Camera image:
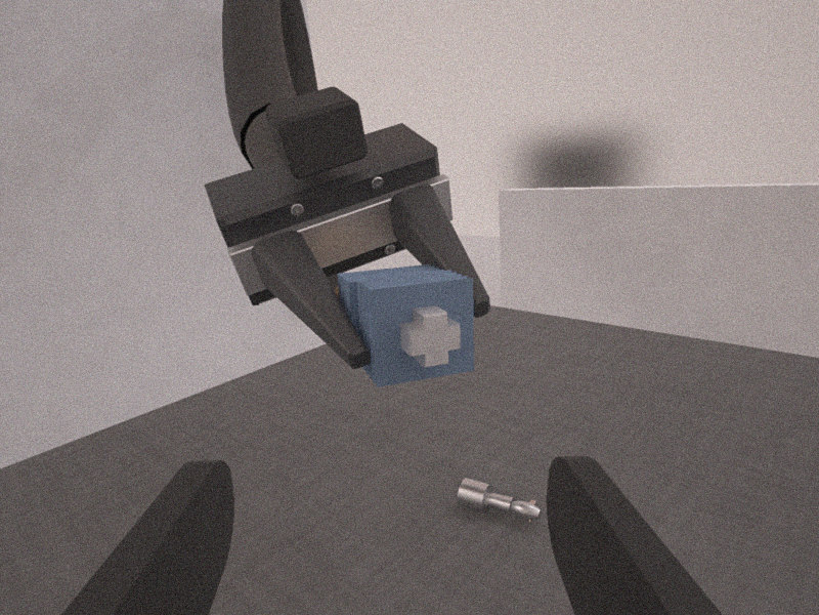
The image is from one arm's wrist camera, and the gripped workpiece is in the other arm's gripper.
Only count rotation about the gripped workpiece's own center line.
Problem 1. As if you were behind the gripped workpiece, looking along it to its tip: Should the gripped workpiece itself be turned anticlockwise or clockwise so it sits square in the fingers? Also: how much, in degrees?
clockwise, 15 degrees
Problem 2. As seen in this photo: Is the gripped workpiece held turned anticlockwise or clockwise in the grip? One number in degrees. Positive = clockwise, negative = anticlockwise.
15
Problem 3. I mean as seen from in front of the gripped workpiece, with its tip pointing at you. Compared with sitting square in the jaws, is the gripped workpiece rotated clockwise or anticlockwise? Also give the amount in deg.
clockwise, 15 degrees
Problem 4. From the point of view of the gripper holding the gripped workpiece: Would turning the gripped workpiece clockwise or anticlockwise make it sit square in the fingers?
clockwise
